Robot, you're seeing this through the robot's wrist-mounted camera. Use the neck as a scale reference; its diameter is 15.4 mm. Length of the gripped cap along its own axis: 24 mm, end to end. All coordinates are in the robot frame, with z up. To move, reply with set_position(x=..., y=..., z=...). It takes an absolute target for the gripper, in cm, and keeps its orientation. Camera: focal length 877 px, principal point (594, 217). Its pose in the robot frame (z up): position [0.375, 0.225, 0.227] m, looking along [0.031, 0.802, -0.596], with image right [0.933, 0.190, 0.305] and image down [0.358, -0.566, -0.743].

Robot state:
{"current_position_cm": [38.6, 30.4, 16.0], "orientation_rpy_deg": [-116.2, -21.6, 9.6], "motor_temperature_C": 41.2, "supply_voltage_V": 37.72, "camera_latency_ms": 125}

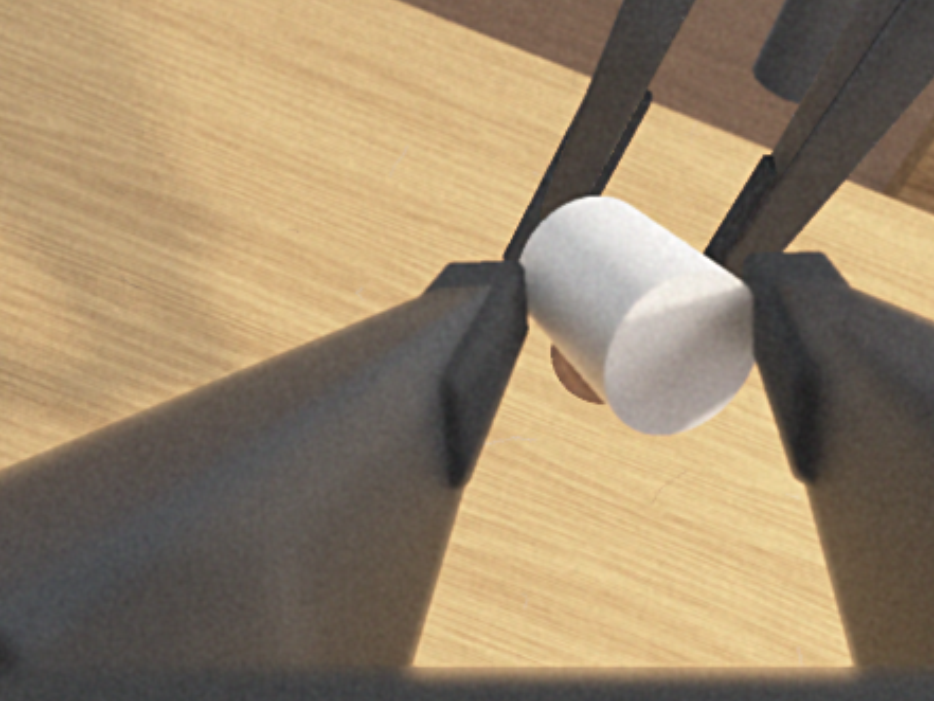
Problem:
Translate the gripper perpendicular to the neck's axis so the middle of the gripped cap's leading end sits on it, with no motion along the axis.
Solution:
set_position(x=39.3, y=29.8, z=14.6)

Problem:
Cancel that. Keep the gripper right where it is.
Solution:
set_position(x=38.6, y=30.4, z=16.0)

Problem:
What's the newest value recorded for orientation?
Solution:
[-116.2, -21.6, 9.6]
